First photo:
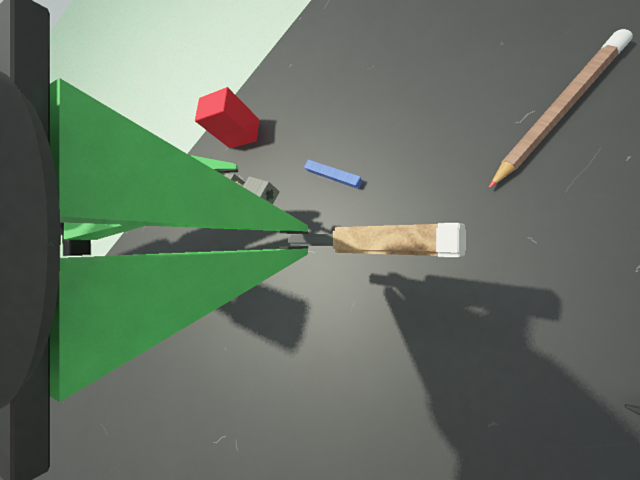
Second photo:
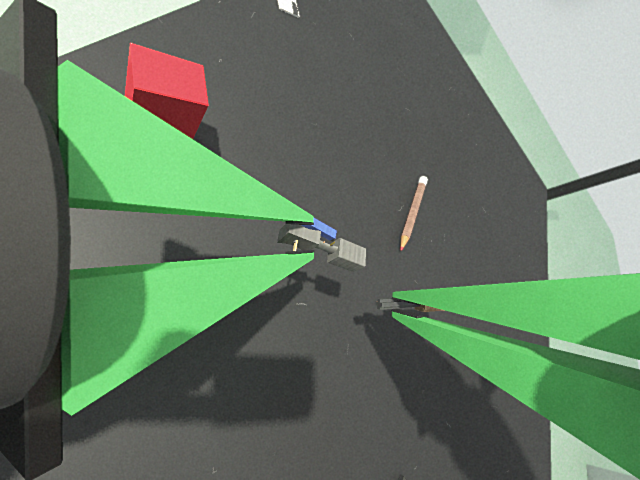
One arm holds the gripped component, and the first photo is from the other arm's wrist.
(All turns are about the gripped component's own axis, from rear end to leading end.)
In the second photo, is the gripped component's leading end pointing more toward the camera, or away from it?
Away
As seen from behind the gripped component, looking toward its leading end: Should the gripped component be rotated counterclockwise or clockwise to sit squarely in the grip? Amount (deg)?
23° clockwise
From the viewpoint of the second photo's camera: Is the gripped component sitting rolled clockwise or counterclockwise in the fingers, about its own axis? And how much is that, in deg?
23° counterclockwise
